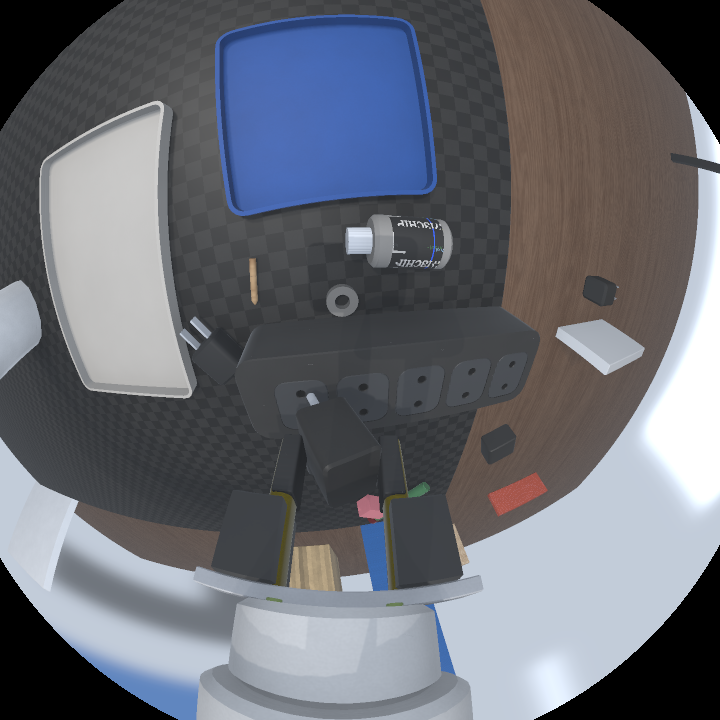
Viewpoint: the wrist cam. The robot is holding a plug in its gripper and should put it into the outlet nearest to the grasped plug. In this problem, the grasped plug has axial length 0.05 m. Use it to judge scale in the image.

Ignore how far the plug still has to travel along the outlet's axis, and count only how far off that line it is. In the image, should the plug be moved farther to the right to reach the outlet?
No
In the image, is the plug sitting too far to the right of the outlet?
Yes
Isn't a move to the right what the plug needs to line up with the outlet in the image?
No
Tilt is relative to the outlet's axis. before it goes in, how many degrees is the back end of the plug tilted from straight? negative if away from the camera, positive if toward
+2.1°
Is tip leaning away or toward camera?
away
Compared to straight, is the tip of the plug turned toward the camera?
No
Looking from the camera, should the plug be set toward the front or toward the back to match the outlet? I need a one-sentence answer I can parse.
It should be set toward the back.
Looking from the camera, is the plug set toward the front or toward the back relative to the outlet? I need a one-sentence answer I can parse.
It is set toward the front.
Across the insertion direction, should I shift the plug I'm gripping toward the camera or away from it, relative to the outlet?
I should shift it away from the camera.
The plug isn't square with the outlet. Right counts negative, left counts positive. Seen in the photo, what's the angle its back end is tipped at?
-18.6°
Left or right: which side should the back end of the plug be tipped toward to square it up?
Left
